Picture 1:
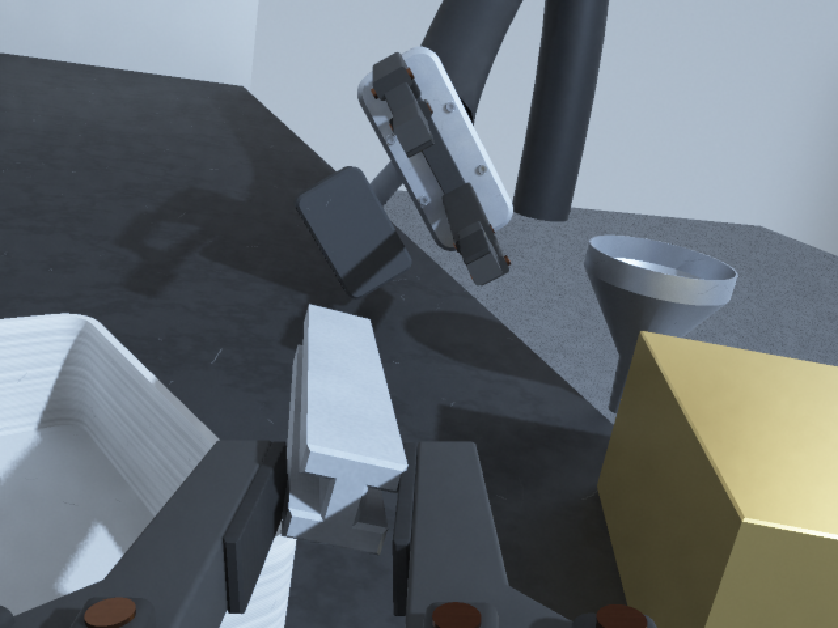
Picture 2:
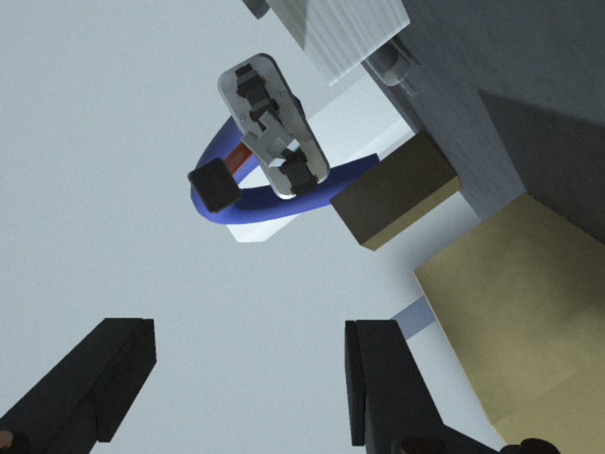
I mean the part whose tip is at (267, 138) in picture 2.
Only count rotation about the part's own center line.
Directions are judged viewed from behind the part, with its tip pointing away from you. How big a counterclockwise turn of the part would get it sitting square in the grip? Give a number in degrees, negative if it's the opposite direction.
+17
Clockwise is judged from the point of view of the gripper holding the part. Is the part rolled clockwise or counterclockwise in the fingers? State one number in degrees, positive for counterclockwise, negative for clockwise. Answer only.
-17
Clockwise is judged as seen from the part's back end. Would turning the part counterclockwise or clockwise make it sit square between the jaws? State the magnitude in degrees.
counterclockwise, 17°
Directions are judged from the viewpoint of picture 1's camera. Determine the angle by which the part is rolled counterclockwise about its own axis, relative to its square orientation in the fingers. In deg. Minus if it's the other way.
-17
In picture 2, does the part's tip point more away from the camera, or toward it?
toward
